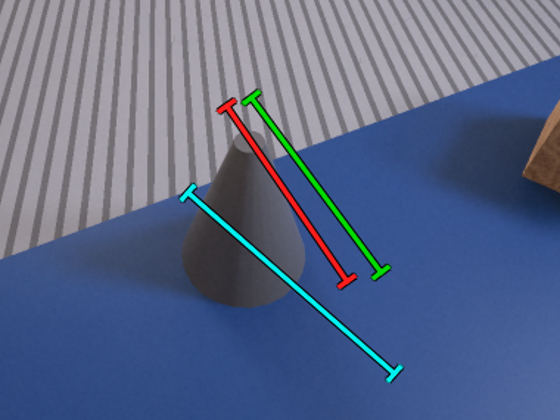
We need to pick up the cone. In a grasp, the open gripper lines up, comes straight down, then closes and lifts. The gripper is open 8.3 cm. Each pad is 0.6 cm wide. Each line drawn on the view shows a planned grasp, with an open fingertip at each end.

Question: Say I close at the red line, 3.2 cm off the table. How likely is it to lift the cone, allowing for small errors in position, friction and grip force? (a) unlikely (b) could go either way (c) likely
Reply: a
